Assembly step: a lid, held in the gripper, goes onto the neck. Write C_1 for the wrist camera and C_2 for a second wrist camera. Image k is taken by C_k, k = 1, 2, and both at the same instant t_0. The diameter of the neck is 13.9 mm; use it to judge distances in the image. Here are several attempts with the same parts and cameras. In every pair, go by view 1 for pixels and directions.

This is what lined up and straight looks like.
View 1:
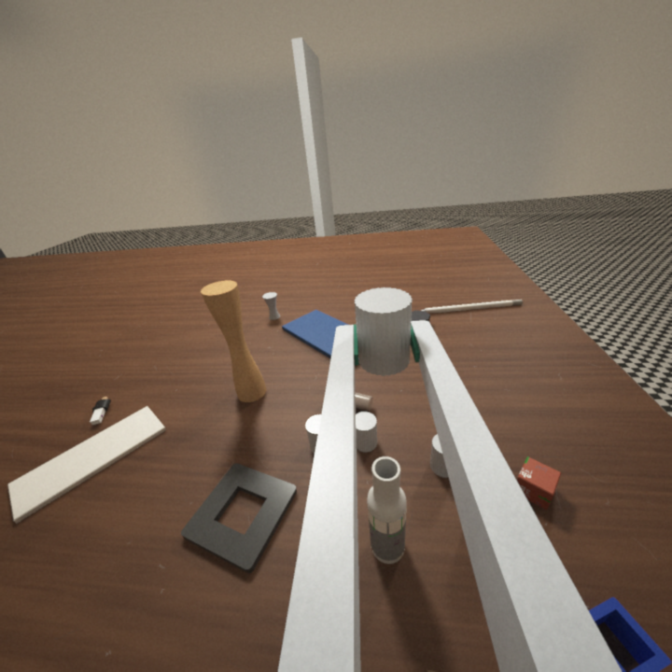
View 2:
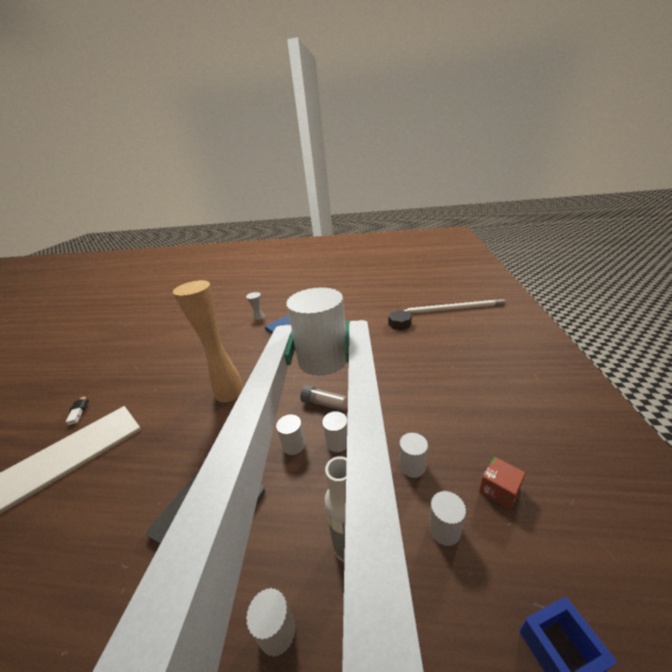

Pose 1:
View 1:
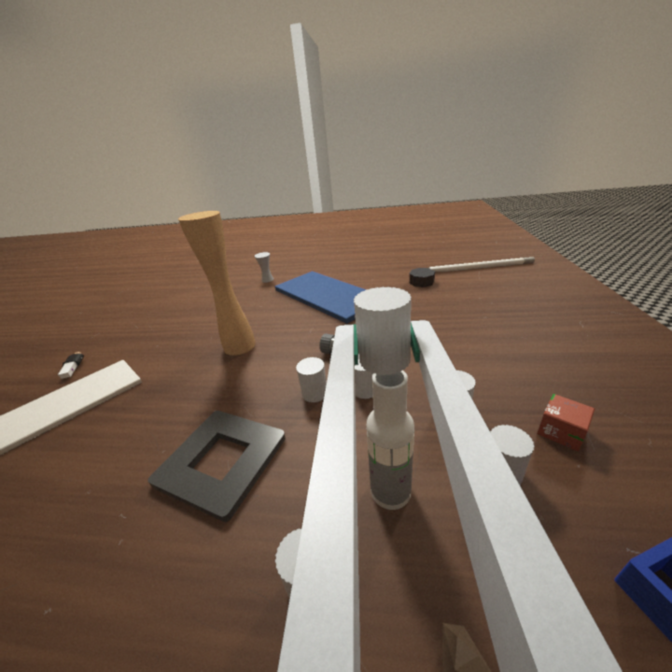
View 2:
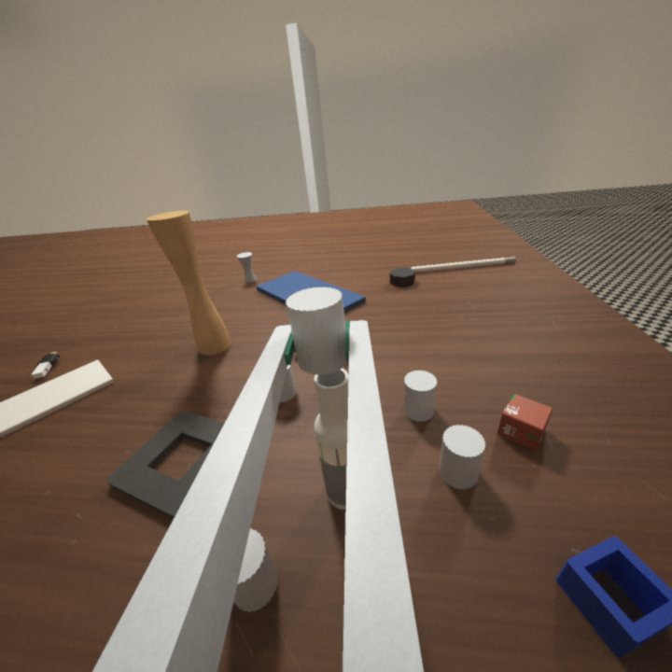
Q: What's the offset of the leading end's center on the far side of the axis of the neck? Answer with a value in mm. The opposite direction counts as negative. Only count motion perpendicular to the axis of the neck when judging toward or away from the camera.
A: -0.4
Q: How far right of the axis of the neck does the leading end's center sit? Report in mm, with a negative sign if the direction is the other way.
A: -1.9
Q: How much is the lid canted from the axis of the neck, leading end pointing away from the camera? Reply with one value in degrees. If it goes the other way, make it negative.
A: -1.8
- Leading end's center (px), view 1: [384, 359]
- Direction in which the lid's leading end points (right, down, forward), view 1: [0.11, 0.86, 0.50]

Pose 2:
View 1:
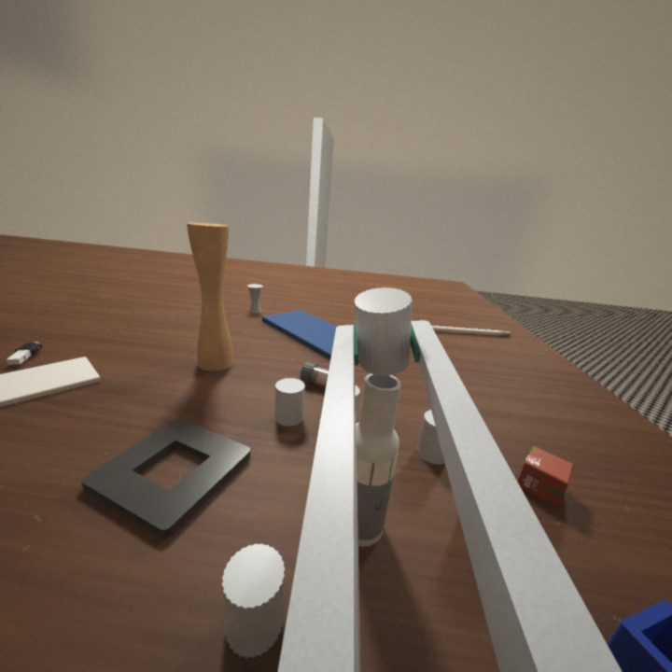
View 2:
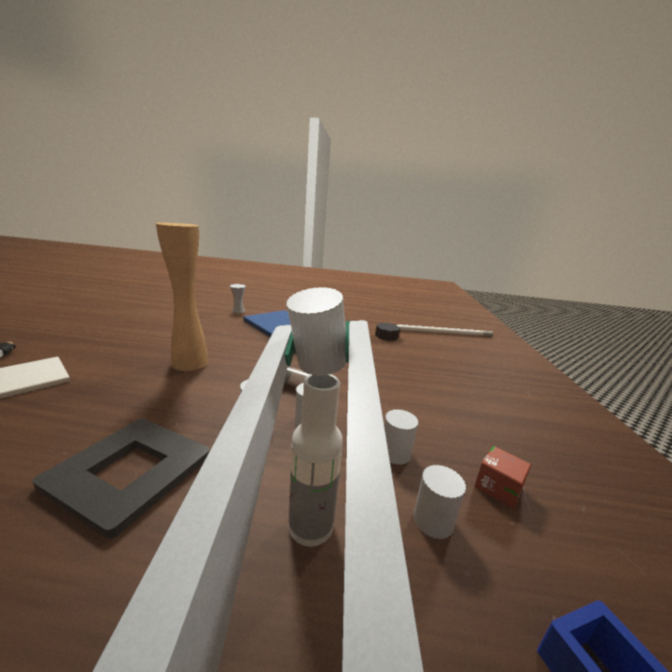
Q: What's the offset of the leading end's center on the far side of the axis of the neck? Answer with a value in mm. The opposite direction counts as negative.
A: 3.1
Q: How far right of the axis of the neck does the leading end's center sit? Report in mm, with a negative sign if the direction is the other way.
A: -0.8
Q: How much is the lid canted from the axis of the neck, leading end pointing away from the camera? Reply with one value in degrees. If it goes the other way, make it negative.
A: 13.2
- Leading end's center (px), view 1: [383, 359]
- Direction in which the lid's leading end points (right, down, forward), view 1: [0.10, 0.84, 0.53]

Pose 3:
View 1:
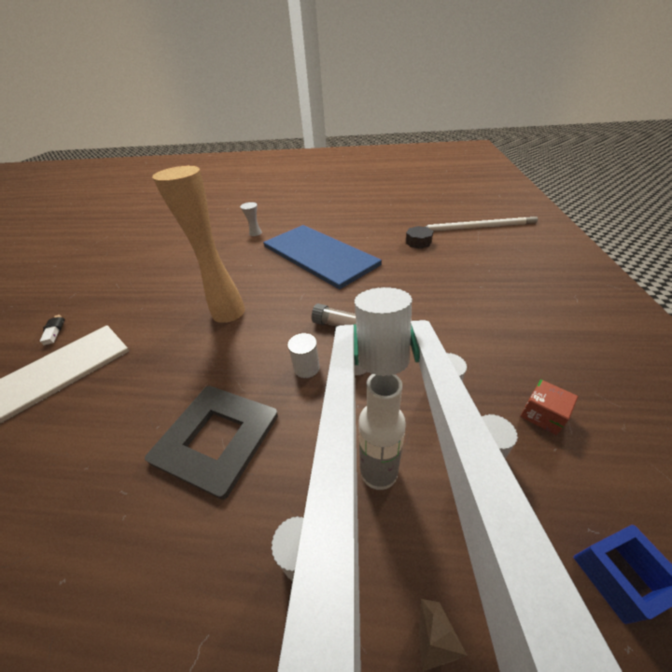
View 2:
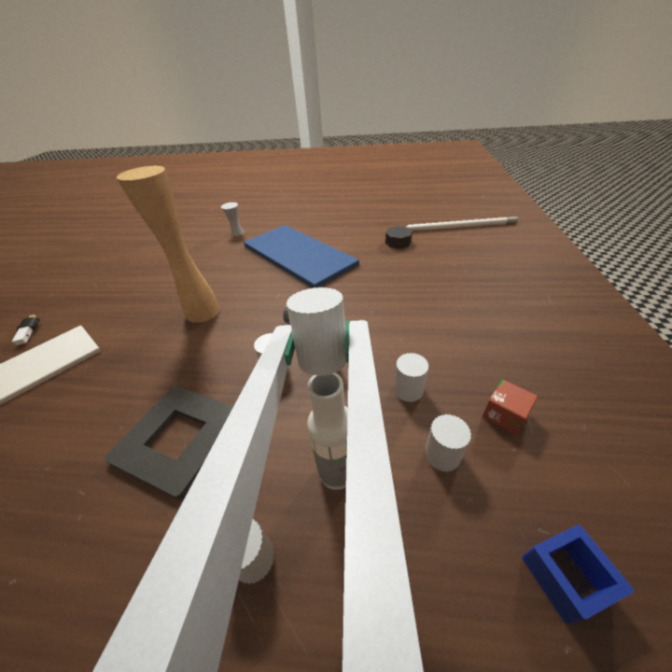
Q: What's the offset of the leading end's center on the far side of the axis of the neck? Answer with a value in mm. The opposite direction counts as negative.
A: 4.4
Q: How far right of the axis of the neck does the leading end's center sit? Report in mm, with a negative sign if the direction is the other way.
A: -0.8
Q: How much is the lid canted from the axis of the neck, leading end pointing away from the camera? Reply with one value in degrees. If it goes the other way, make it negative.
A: -10.3
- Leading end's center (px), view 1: [383, 359]
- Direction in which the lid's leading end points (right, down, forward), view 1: [0.10, 0.84, 0.53]

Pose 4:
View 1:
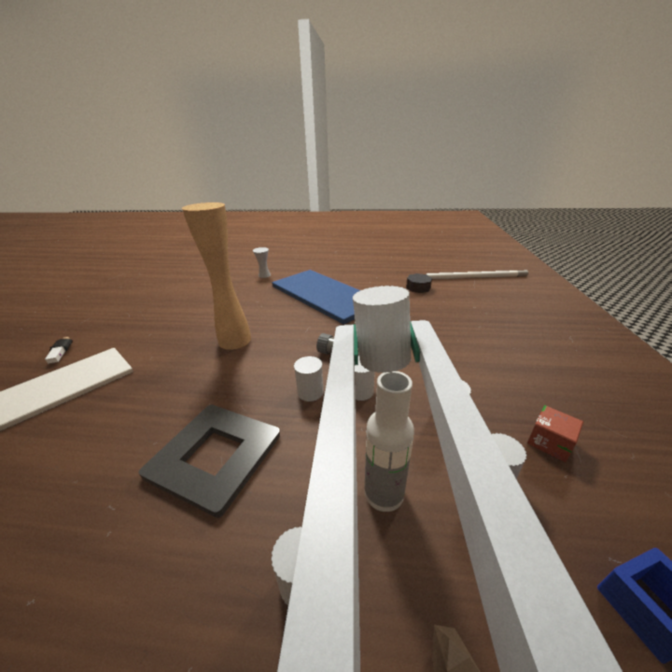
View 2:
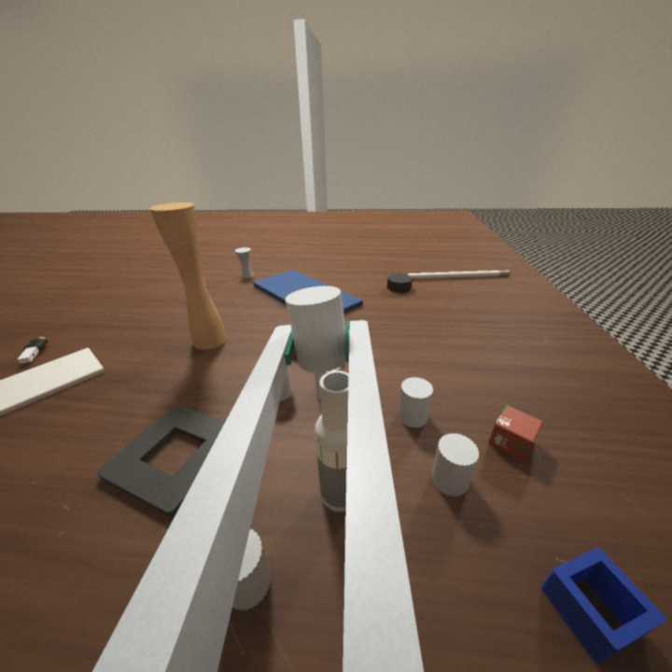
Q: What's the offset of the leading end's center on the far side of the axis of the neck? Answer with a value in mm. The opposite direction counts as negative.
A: -2.2
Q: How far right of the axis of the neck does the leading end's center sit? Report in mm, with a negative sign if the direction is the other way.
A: -4.4
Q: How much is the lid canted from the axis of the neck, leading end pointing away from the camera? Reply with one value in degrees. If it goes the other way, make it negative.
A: -5.7
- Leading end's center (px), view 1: [385, 359]
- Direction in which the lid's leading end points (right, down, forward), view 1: [0.13, 0.90, 0.43]
